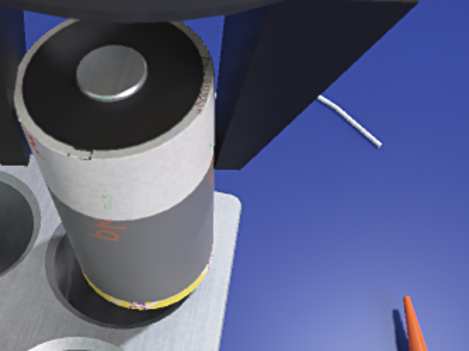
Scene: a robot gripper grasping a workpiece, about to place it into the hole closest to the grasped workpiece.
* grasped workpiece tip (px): [145, 245]
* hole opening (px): [122, 257]
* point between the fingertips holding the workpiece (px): [121, 155]
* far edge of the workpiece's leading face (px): [146, 188]
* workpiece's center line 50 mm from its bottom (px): [120, 117]
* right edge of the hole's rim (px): [190, 261]
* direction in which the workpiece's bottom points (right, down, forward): [0.11, 0.55, 0.83]
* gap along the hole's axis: 2.8 mm
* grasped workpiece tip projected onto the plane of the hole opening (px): [144, 251]
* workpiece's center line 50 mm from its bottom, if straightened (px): [157, 93]
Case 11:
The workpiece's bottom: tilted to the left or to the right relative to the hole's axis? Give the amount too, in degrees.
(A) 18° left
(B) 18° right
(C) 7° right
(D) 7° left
C
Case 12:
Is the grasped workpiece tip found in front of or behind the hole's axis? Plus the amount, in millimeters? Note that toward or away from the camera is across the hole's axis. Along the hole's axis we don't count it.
behind, 2.1 mm
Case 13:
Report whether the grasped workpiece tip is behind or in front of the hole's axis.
behind
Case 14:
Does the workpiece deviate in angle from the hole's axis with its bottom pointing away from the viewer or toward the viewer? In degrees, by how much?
away, 7°
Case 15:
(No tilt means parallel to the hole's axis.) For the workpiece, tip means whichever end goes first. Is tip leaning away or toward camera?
away
